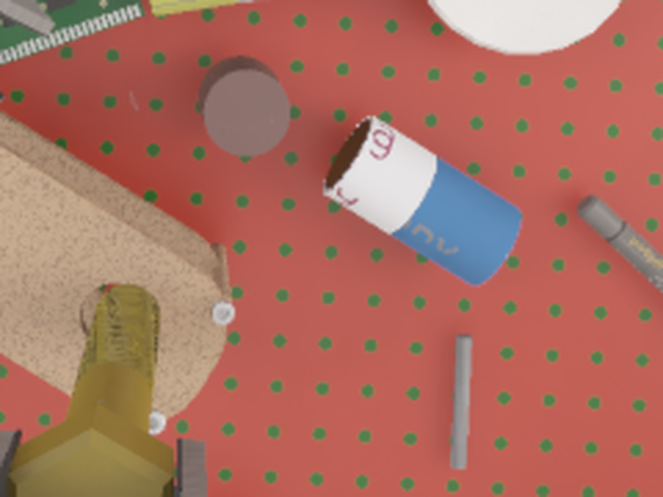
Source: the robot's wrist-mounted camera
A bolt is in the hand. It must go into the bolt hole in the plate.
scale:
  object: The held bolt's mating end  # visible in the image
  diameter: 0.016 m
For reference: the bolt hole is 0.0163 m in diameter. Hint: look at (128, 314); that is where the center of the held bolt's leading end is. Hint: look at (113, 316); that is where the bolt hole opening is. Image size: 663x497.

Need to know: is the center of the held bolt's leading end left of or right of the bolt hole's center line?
right

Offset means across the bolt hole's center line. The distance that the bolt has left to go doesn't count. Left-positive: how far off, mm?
-3.3 mm
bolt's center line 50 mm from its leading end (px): (111, 401)
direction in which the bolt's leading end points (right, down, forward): [-0.02, -0.05, 1.00]
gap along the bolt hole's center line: 0.3 mm
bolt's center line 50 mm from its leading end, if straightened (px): (112, 394)
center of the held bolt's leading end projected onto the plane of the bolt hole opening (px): (128, 314)
